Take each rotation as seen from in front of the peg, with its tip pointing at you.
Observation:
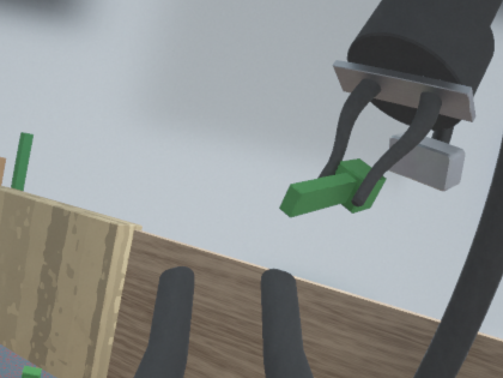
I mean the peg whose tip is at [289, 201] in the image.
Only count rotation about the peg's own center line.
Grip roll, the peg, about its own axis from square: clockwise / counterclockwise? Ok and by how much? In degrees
clockwise, 19°
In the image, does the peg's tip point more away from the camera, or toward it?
toward
